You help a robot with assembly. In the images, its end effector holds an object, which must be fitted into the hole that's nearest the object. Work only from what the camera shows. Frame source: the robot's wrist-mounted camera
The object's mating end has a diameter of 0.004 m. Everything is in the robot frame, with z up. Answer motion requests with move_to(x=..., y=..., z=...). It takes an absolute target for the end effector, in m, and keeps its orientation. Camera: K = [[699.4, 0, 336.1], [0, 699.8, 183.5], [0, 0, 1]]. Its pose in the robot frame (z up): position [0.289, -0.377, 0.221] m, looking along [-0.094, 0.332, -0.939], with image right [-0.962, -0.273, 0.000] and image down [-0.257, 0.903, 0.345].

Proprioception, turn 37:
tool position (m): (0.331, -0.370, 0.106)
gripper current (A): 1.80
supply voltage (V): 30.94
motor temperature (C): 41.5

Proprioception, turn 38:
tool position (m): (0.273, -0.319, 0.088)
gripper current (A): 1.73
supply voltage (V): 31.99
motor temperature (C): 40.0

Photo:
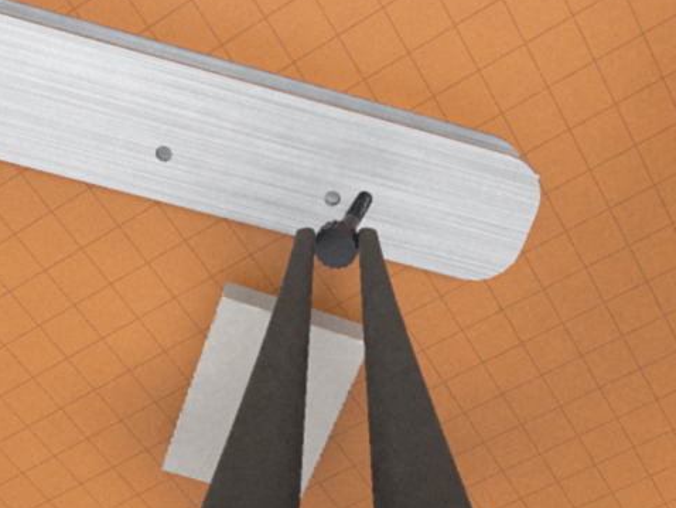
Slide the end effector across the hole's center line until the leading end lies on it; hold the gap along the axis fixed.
move_to(x=0.280, y=-0.313, z=0.088)
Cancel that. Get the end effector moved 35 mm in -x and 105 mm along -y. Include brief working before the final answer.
Now at (0.273, -0.319, 0.088)
Move by (-0.035, -0.105, 0.000)
x: 0.273 - 0.035 = 0.238
y: -0.319 - 0.105 = -0.424
z: 0.088 + 0.000 = 0.088
So: move_to(x=0.238, y=-0.424, z=0.088)
